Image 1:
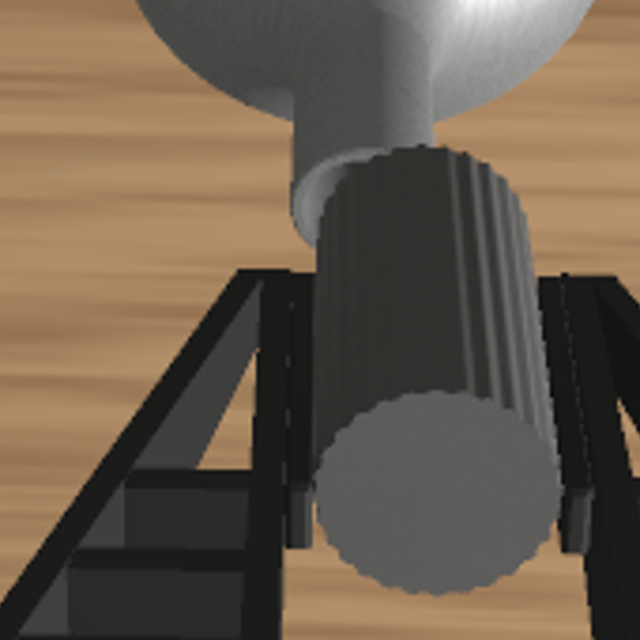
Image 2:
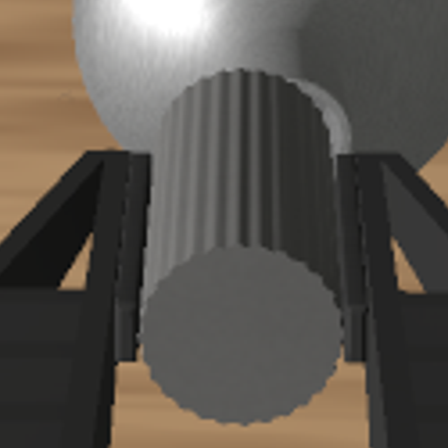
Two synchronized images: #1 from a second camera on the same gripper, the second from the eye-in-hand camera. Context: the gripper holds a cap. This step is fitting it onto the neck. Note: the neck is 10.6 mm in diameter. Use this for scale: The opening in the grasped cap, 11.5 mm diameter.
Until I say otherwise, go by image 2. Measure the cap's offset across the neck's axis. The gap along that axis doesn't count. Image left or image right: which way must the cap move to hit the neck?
Image right
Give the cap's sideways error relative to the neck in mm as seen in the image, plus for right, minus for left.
-4.3 mm
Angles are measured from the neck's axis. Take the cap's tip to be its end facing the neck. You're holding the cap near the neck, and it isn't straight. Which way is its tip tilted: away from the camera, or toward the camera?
toward
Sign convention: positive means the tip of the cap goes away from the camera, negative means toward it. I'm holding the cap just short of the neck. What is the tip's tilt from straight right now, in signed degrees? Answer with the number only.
-8.6
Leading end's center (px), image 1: (422, 238)
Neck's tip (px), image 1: (363, 209)
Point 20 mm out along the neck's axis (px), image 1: (362, 395)
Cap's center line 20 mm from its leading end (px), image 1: (431, 393)
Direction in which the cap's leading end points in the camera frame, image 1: [0.02, -0.47, 0.88]
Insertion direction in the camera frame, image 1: [0.02, -0.60, 0.80]
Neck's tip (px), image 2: (292, 138)
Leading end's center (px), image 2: (243, 148)
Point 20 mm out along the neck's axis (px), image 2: (297, 214)
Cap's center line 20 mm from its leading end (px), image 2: (242, 262)
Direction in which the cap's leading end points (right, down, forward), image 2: [-0.01, -0.32, 0.95]
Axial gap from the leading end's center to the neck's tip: 3.2 mm
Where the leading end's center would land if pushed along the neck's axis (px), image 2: (243, 137)
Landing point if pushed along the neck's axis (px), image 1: (421, 211)
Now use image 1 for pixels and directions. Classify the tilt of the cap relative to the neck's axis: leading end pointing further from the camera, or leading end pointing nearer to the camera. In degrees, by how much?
Further, 8.6°
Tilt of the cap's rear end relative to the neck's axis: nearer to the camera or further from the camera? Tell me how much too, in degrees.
Nearer, 8.6°
